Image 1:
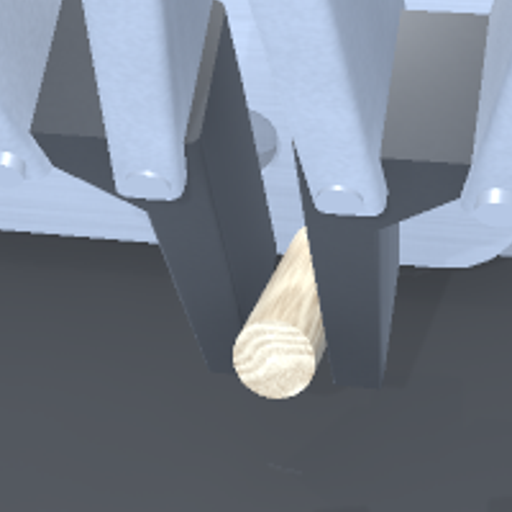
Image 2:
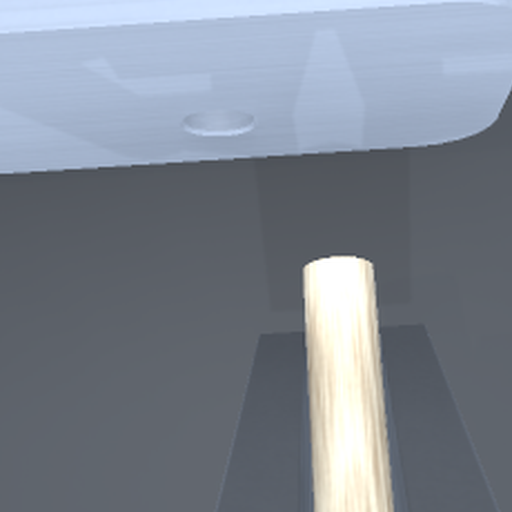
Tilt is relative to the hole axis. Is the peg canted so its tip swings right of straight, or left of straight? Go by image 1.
Right
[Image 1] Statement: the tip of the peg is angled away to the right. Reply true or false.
true
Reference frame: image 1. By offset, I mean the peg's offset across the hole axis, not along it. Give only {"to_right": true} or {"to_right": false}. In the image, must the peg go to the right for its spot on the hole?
{"to_right": false}
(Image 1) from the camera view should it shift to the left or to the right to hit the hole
to the left
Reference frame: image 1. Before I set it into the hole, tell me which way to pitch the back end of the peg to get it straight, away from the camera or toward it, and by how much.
Away from the camera by 9°
